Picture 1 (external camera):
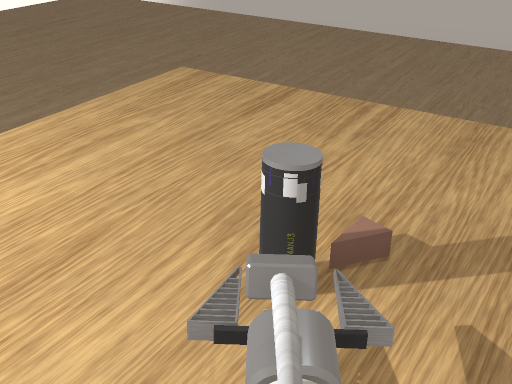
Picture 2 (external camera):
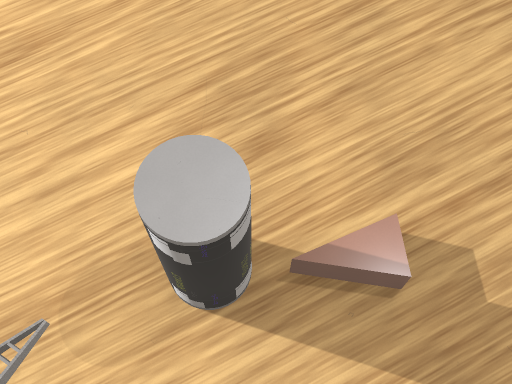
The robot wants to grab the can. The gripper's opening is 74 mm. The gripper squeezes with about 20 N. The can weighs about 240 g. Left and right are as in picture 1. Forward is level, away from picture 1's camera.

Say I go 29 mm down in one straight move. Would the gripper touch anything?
No.
